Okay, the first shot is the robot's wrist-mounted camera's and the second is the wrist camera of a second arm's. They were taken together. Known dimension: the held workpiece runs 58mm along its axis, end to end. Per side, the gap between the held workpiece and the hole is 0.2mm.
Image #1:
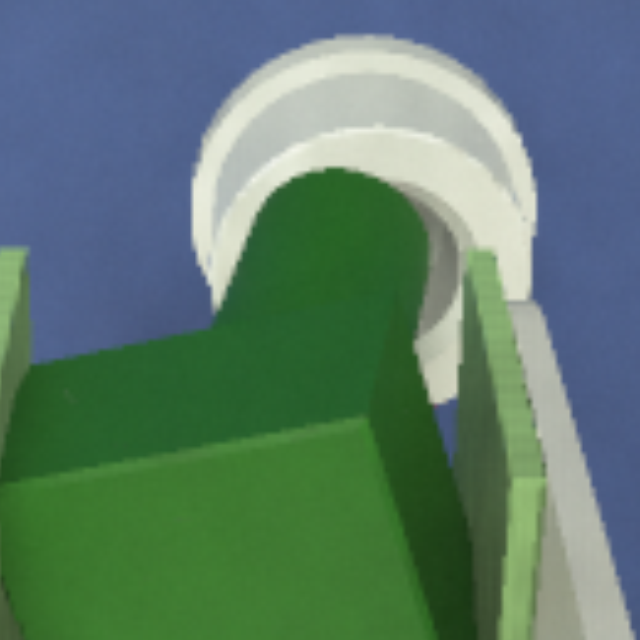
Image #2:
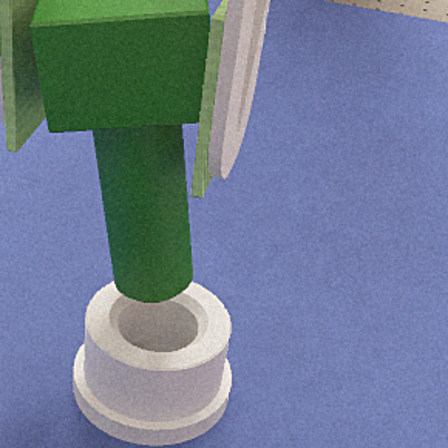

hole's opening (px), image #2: [158, 318]

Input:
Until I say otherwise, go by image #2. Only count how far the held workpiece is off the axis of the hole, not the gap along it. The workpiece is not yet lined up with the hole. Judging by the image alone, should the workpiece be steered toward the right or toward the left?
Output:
Toward the right
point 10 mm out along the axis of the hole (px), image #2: [163, 278]

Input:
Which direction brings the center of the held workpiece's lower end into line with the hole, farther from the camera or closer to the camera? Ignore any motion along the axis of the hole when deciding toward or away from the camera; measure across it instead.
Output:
closer

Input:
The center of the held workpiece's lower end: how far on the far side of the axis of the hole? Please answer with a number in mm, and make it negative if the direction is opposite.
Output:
5.7
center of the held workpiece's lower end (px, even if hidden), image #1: [342, 243]
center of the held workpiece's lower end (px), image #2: [154, 284]
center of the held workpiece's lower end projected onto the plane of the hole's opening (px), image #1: [340, 226]
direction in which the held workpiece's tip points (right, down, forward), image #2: [0.07, 0.77, 0.64]
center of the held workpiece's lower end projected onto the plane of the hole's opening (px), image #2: [153, 298]
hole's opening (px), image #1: [372, 279]
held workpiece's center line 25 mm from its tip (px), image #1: [300, 382]
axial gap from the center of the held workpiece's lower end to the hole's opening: 3.7 mm

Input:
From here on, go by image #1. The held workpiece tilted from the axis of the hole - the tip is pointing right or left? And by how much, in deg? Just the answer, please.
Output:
10 degrees right

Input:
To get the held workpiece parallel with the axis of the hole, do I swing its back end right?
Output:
yes
